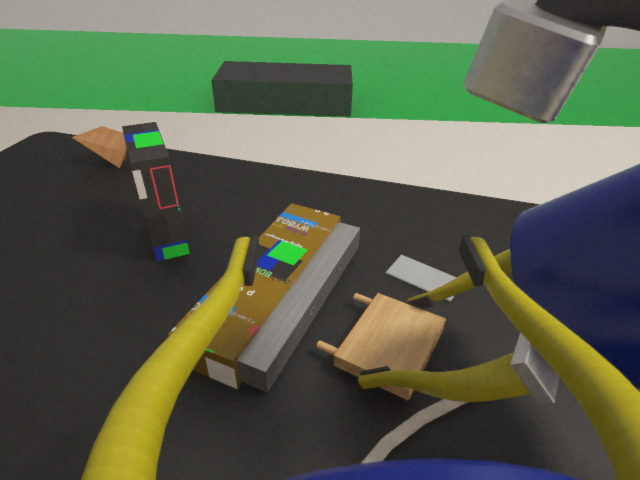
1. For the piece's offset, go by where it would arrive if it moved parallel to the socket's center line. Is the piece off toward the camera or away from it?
toward

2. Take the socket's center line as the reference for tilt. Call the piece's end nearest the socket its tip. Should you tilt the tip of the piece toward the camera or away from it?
toward

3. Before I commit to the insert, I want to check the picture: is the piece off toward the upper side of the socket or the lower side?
It's off toward the lower side in the picture.

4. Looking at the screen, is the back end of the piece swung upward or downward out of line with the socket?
downward

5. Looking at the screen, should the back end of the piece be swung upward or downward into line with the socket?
upward
